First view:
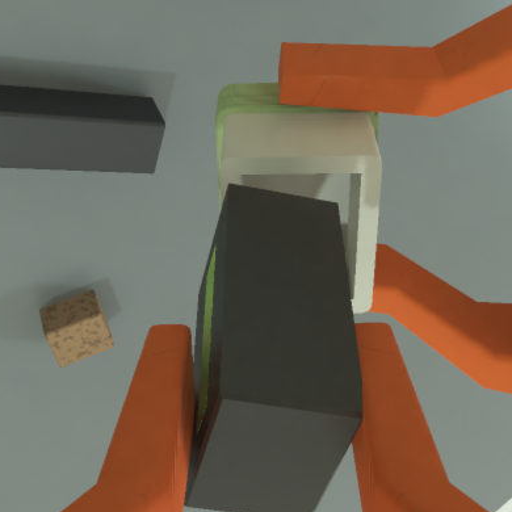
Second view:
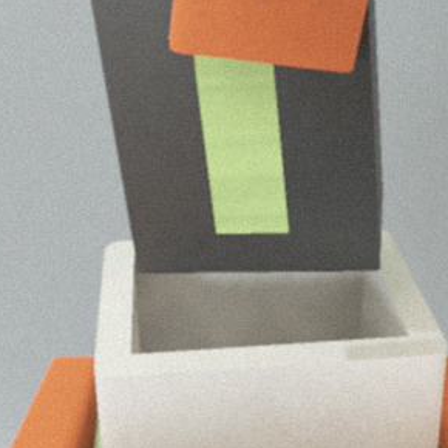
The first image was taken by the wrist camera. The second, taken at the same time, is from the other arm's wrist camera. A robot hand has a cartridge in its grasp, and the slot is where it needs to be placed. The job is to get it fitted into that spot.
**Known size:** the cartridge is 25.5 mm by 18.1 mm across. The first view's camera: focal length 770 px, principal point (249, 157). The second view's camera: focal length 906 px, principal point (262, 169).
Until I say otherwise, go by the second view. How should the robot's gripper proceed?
Tilt the cartridge's tail end 5° right, pivoting on its tip. Twist it 14° counterclockwise, as seen from its tail end. Move the cartridge 0.8 mm left and 6.2 mm to the near side. Then guide it straight in.
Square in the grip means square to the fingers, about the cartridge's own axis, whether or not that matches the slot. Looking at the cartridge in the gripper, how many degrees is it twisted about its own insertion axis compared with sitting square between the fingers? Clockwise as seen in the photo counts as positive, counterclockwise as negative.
14°
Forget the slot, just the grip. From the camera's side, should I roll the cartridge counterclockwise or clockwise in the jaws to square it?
counterclockwise
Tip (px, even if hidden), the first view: (265, 247)
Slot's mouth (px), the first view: (299, 240)
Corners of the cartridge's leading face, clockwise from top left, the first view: (231, 183), (333, 202), (294, 303), (202, 288)
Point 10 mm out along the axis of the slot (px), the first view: (302, 277)
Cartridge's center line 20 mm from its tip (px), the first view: (266, 339)
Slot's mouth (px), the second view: (260, 292)
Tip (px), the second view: (268, 232)
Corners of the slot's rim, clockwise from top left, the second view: (133, 254), (365, 241), (409, 336), (130, 354)
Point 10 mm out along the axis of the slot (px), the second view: (260, 208)
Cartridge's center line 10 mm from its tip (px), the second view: (259, 151)
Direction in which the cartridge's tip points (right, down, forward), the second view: [0.09, 0.91, 0.41]
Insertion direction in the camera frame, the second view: [0.00, 0.92, 0.40]
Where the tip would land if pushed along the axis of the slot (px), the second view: (268, 263)
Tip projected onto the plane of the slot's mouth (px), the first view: (264, 233)
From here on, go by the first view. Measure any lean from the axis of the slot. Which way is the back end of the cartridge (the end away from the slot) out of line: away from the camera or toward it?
Away from the camera
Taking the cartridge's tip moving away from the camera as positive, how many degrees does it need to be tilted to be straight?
5°
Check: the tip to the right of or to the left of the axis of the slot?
Left
